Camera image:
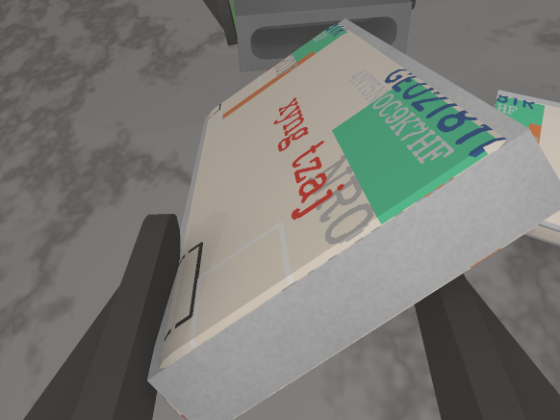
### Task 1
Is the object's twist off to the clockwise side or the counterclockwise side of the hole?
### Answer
counterclockwise

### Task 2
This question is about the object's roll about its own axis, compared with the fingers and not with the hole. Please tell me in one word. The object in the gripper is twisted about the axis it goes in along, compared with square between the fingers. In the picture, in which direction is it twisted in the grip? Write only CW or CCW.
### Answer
CCW

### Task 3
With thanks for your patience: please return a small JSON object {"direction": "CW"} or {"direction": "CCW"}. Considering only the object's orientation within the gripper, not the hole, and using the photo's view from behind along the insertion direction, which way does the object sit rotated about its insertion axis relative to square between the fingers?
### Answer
{"direction": "CCW"}

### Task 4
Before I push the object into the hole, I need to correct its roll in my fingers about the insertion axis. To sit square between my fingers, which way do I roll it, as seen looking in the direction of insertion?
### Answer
Clockwise

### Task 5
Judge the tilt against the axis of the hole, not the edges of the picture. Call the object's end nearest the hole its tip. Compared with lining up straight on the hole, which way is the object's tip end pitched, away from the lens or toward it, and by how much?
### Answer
Away from the lens, 17°

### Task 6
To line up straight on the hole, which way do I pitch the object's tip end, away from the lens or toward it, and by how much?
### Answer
Toward the lens, 17°

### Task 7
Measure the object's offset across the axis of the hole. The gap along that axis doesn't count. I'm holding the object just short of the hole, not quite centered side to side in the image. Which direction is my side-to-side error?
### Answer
Leftward.

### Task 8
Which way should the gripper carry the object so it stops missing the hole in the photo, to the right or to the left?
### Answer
It should carry it to the right.

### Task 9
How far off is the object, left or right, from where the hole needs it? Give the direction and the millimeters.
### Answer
22 mm left
